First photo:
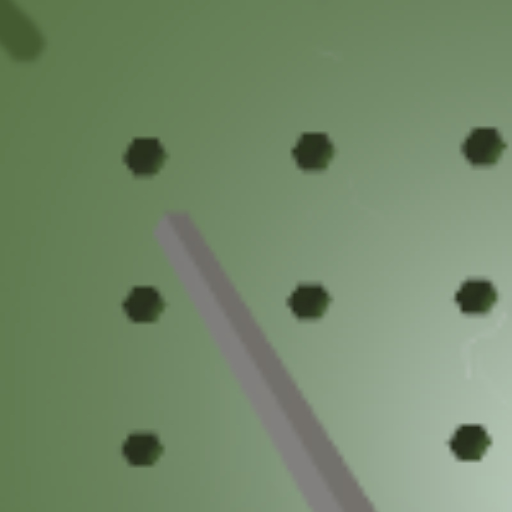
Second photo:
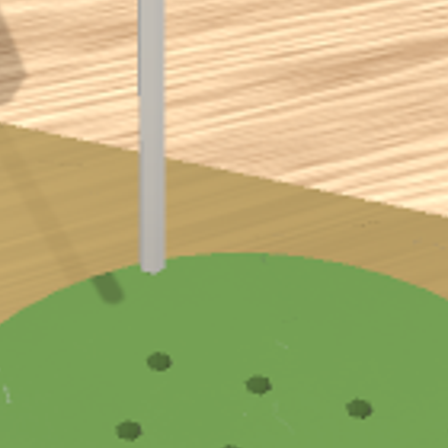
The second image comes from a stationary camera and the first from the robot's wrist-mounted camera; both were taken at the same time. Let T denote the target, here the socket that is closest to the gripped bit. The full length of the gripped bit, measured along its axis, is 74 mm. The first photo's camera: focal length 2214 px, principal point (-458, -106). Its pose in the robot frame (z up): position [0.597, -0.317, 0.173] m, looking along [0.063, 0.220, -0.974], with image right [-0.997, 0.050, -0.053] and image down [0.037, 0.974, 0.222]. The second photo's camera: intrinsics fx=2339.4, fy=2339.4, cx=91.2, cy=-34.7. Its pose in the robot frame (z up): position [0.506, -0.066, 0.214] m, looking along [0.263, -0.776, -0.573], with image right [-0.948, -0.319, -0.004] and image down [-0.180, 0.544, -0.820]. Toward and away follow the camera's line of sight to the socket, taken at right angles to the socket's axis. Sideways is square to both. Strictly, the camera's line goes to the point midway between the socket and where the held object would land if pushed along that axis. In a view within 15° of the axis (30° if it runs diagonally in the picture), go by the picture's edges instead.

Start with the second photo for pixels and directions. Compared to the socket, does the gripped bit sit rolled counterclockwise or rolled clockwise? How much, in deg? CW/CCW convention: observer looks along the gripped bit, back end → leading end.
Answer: Can't tell exactly from this view: somewhere between 24° clockwise and 7° counterclockwise. A closer look or another angle would help.

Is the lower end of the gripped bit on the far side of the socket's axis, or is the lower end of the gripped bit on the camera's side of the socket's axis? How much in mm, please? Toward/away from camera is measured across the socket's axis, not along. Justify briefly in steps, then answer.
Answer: The second photo: leading end at (152, 266), socket at (159, 361)
The first photo: leading end at (175, 231), socket at (145, 157)
Let g be the gap along the axis, d the offset away from the second photo's camera, and s the offset to the right in the second photo
s ≈ -1.0 mm
In the second photo it looks 10.9 mm out along the axis: 0.71 g + 0.7 d = 10.9
In the first photo it looks 5.2 mm out along the axis: 0.39 g - 0.9 d + 0.22 s = 5.2
Solving: g = 14.9 mm, d = 0.4 mm
=> Far side, 0.4 mm

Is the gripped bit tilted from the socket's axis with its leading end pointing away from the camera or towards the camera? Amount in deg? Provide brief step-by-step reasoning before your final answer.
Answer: If it were straight, the gripped bit would be seen about 48° from end-on
It's seen about 51° from end-on
Its back end leans 51 - 48 = 3° away from the camera, so its leading end points towards the camera
=> Towards, 3°

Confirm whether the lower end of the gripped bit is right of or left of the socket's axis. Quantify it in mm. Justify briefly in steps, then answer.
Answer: Leading end at (152, 266), socket at (159, 361)
Gap along the axis ≈ 14.9 mm
Pushed straight in, it lands at (150, 359)
Its miss has a component of 8.7 px left
Scale that way ≈ 8.37 px/mm
Offset = 8.7 / 8.37 = 1.0 mm
=> Left, 1.0 mm
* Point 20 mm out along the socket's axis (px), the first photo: (210, 260)
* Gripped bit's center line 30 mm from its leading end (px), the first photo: (284, 413)
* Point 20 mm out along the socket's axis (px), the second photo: (161, 235)
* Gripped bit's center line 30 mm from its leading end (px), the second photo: (151, 52)
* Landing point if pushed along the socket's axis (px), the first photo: (130, 156)

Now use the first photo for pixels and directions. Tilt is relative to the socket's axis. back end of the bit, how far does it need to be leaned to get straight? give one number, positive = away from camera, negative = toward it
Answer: +3°

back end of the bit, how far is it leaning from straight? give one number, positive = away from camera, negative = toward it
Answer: -3°
